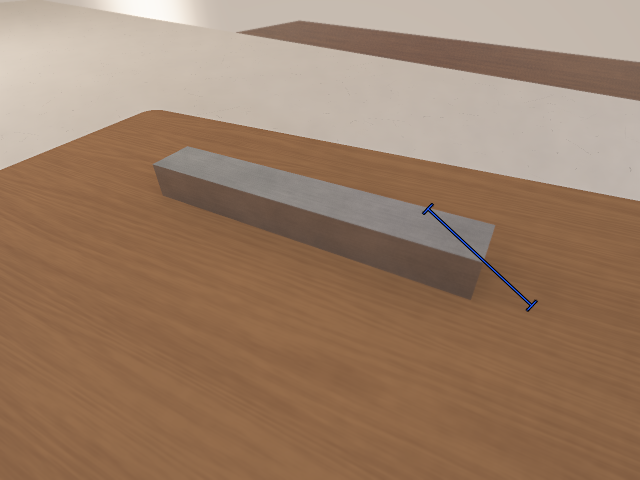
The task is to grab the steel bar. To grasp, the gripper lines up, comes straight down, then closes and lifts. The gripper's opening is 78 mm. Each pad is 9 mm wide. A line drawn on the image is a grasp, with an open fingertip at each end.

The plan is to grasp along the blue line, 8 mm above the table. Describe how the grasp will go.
It slips out as the fingers close.
